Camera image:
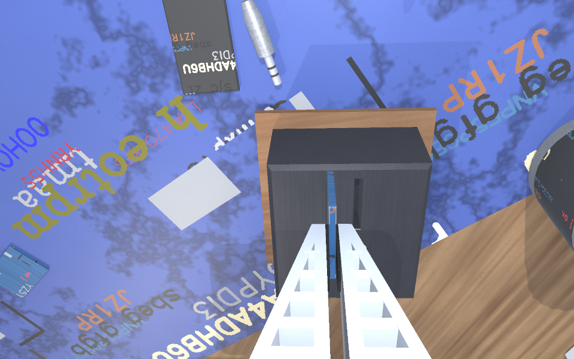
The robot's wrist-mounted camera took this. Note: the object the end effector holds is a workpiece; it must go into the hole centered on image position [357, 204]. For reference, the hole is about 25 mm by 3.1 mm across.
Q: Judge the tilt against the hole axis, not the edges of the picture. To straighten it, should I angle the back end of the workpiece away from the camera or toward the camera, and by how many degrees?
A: Away from the camera, 12 degrees

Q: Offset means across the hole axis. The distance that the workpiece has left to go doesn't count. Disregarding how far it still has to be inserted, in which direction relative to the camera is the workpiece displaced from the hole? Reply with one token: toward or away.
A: toward

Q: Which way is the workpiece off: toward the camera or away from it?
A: Toward the camera, 16.7 mm.

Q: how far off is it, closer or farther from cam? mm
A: closer, 16.7 mm

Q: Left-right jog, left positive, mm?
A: -10.3 mm

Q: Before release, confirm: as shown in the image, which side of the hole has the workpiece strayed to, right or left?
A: Left
